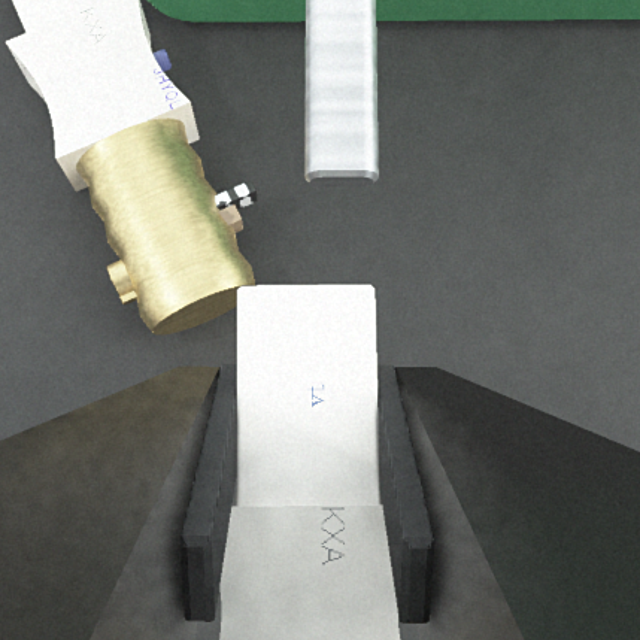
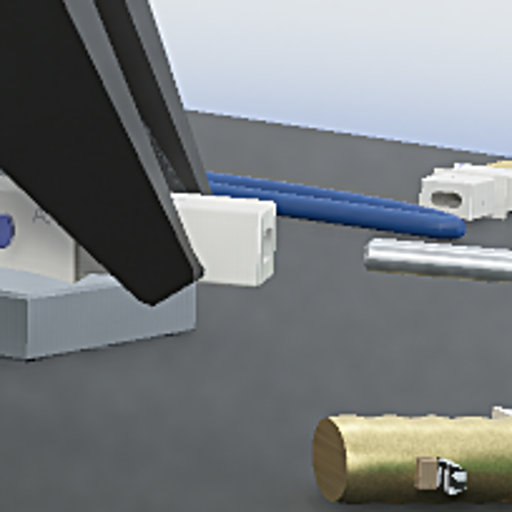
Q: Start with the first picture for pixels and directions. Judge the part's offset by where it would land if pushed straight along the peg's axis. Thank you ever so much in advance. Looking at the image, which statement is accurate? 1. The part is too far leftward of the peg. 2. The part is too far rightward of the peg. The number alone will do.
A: 1
